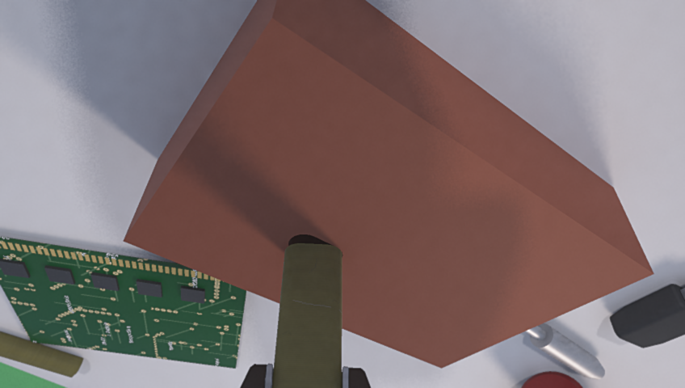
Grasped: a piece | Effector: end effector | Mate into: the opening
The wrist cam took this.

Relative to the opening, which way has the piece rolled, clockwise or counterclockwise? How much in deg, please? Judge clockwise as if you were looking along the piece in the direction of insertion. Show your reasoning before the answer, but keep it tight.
Across its leading end, its midline runs from (285, 252) to (341, 254)
Matched to the opening, that would run from (289, 243) to (336, 263)
So it's rolled about 32° counterclockwise
Answer: counterclockwise, 32°

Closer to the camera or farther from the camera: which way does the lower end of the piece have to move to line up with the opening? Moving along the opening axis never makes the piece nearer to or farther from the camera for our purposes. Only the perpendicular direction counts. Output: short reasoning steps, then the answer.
Leading end at (313, 253), opening at (315, 249)
Gap along the axis ≈ 0.4 mm
Pushed straight in, it lands at (313, 252)
Its miss has a component of 2.4 px farther from the camera
Scale that way ≈ 2.84 px/mm
Offset = 2.4 / 2.84 = 0.8 mm
Answer: closer

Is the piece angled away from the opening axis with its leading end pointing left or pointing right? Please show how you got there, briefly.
Leading end at (313, 253)
20 mm back along its center line: (309, 342)
If it were straight, that would be at (305, 341)
The difference has a component of 3.9 px right
At about 5.42 px/mm, that's 3.9 / 5.42 = 0.7 mm
Its rear end leans asin(0.7 / 20) = 2° that way, so its leading end points left
Answer: left

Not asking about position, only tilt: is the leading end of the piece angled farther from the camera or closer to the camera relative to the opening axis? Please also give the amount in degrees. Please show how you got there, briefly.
If it were straight, the piece would be seen about 54° from end-on
It's seen about 55° from end-on
Its rear end leans 55 - 54 = 1° farther from the camera, so its leading end points closer to the camera
Answer: closer, 1°
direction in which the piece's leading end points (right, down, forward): [0.01, -0.75, 0.66]
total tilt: 2°
